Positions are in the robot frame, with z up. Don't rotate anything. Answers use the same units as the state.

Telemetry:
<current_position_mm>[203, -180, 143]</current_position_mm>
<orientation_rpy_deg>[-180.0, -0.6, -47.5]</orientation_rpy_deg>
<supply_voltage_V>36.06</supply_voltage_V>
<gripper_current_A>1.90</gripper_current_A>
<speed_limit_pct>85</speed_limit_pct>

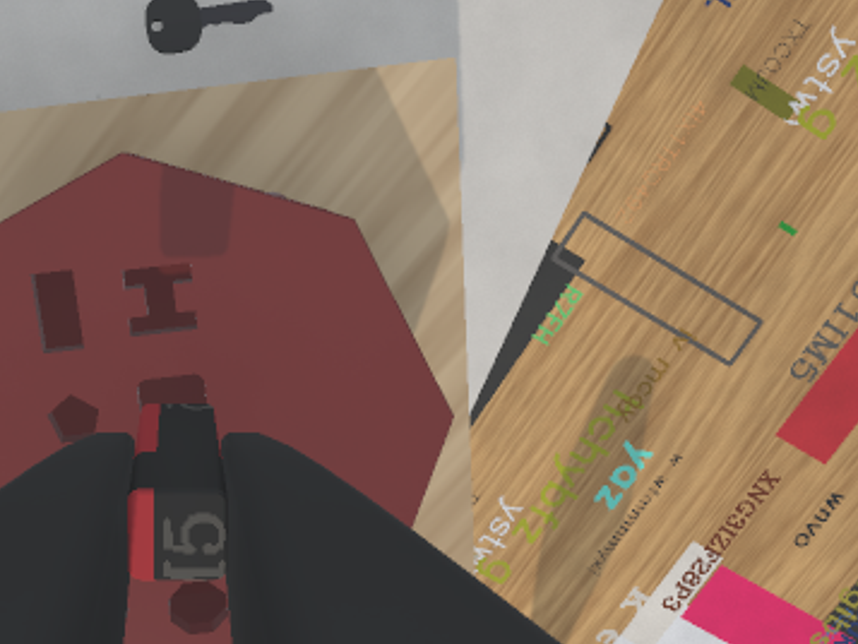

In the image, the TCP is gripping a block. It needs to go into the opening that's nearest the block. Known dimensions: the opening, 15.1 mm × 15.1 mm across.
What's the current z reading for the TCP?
143 mm
